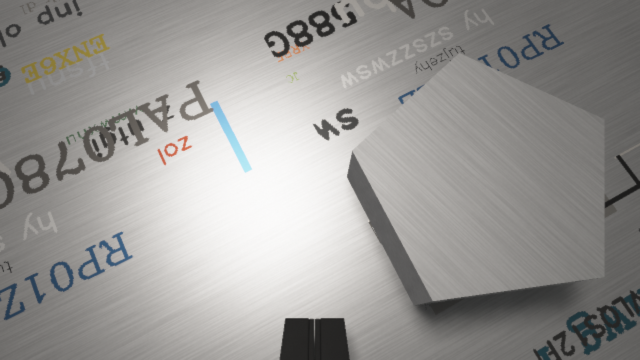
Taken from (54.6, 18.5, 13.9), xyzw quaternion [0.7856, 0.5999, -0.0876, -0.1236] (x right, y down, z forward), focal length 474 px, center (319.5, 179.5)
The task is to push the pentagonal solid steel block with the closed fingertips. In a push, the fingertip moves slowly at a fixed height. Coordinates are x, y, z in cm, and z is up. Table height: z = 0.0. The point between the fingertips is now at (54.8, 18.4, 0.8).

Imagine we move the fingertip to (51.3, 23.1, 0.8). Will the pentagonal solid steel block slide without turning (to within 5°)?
No.

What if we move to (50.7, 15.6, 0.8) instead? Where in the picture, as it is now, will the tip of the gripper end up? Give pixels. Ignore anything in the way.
(180, 215)

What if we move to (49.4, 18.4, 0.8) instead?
(267, 150)
